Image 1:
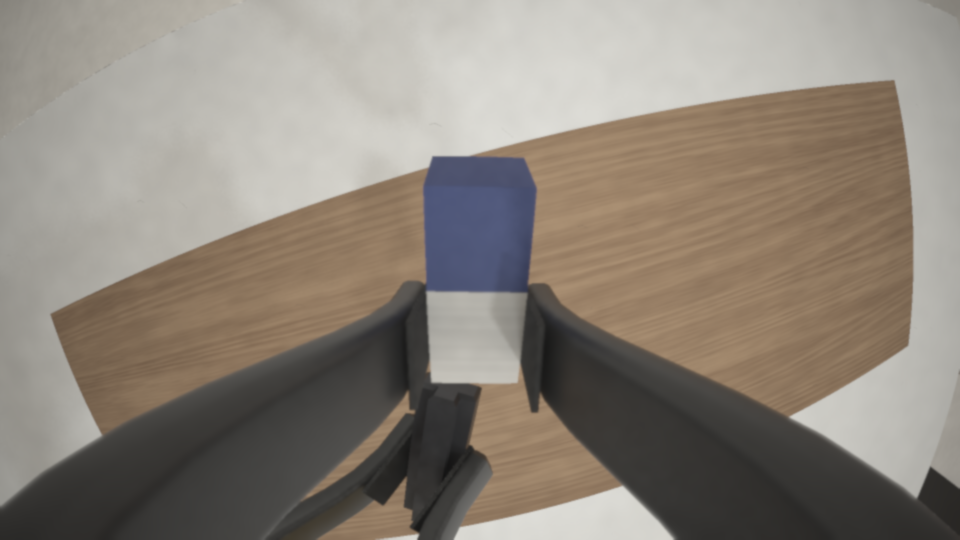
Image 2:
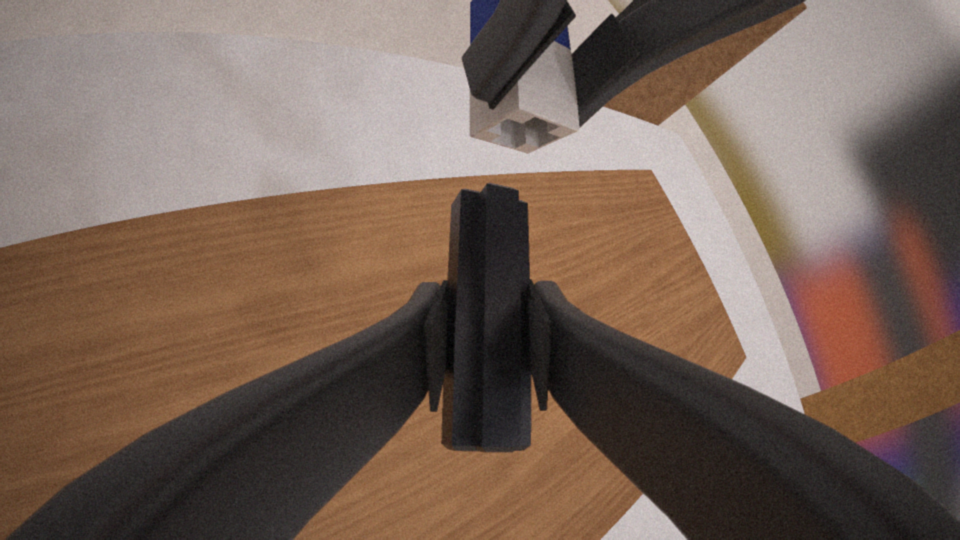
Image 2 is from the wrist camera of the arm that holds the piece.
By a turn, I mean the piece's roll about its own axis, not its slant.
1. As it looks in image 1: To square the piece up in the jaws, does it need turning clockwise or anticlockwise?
Clockwise
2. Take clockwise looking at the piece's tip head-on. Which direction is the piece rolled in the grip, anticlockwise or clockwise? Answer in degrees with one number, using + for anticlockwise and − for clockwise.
+21
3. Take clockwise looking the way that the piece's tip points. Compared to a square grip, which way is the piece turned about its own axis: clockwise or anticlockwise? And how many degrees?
Clockwise, 21°
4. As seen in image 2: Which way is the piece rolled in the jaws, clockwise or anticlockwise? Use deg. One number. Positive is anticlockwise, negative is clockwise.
-21
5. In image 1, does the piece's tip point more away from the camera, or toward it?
Toward
